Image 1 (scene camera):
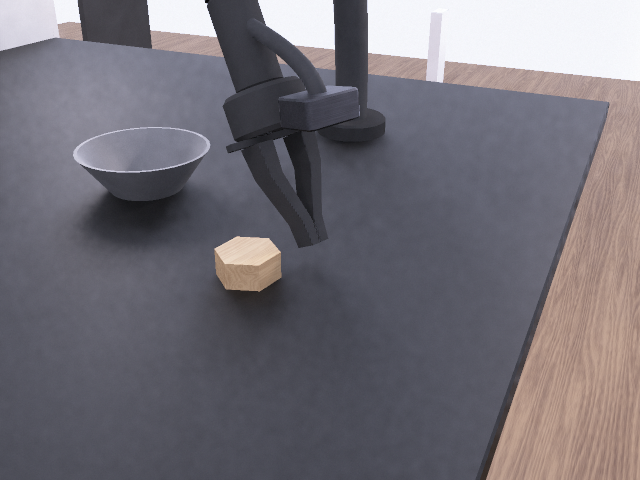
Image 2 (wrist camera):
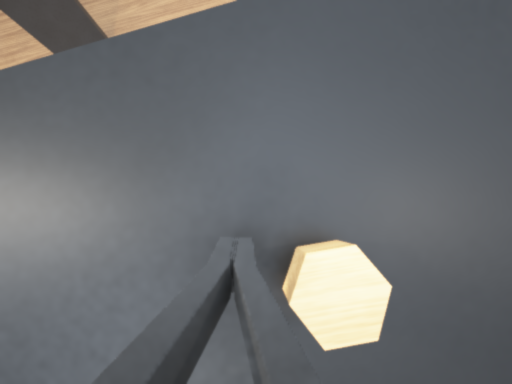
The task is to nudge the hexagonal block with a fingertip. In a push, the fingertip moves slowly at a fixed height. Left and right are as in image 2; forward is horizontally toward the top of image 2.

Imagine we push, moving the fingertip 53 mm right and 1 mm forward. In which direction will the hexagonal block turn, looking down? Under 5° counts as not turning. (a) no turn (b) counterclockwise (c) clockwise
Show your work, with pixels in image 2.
The push goes from (236, 253) to (328, 251).
In image 2, it goes mostly right.
The center of mass is at (331, 287). Projected to the push's height, it's at (335, 291).
The push's line passes above the center of mass.
Pushing right, above the center of mass, turns it clockwise.
Answer: c
